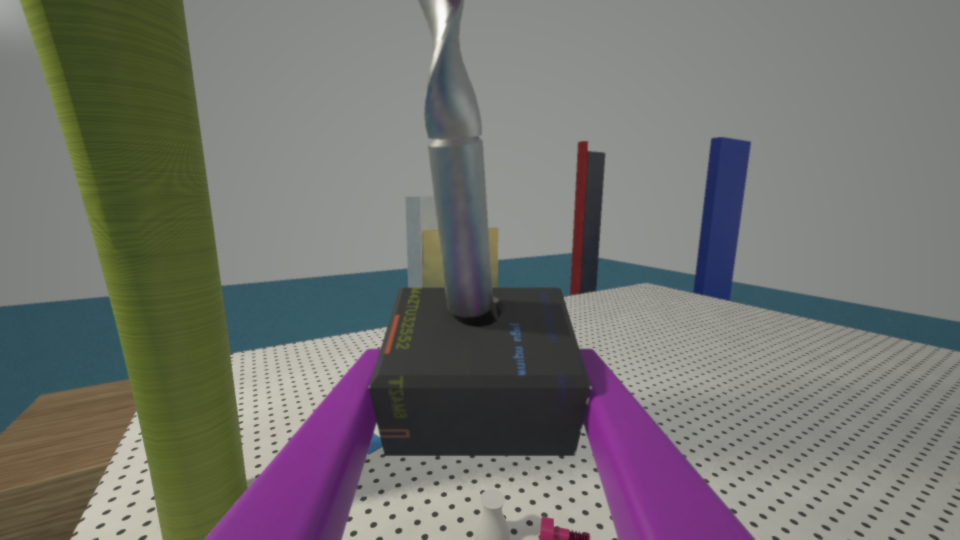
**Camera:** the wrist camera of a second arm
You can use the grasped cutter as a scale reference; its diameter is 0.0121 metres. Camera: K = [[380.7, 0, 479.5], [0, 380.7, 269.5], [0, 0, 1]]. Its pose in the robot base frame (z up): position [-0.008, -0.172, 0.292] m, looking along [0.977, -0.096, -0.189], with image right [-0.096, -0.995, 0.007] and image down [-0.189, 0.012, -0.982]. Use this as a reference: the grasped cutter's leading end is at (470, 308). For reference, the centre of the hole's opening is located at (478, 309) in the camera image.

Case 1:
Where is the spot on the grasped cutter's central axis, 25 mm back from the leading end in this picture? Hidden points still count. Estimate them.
(462, 217)
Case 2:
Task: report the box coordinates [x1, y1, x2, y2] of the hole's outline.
[454, 295, 501, 324]
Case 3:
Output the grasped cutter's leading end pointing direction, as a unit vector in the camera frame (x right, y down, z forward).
[0.07, 0.90, 0.42]
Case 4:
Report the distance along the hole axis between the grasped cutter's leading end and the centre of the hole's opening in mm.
1 mm
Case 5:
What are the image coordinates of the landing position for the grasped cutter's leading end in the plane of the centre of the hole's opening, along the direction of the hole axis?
(470, 312)
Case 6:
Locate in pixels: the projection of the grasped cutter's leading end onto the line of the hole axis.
(478, 305)
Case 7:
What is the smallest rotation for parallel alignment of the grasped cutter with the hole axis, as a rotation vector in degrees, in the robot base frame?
[3, -8, 2]
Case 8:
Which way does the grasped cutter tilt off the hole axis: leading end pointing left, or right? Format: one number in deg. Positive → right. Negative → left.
+4
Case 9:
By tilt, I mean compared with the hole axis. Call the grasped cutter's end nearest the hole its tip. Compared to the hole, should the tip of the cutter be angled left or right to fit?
Left.
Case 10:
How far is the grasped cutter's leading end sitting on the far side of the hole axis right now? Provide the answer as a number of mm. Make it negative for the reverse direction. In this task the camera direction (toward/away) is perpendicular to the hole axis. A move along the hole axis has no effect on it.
-1
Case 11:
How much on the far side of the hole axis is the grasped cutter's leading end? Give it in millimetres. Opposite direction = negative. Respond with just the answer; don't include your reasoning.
-1
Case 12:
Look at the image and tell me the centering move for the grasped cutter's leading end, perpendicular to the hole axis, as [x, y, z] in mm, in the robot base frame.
[1.0, -2.1, 0.5]
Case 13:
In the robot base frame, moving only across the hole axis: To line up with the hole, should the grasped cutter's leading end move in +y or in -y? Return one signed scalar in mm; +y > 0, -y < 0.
-2
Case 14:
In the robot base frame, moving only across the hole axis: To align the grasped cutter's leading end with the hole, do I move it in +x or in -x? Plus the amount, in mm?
1 mm +x
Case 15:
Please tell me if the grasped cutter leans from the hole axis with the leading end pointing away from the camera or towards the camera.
Towards
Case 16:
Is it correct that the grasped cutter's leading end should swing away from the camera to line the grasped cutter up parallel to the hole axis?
Yes
